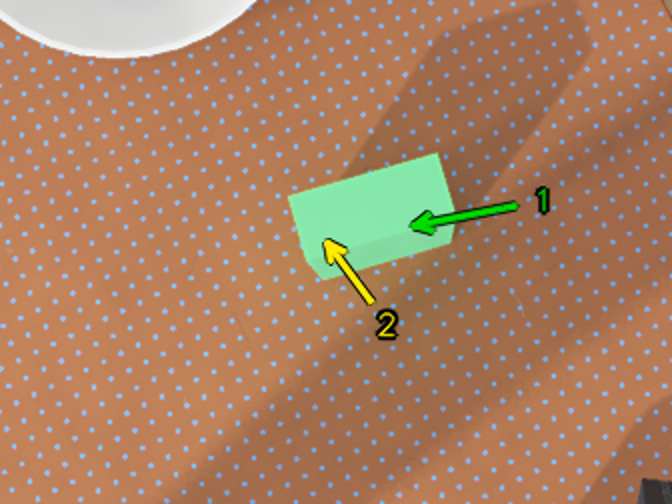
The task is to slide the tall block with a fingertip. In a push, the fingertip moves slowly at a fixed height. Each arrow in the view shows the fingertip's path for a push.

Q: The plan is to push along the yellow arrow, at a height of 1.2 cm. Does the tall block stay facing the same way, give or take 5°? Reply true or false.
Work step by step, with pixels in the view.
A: The push goes from [371, 301] to [327, 243].
In the view, it goes mostly up.
The center of mass is at [375, 221]. Projected to the push's height, it's at [378, 231].
The push's line passes left of the center of mass.
Pushing up, left of the center of mass, turns it clockwise.
Answer: false
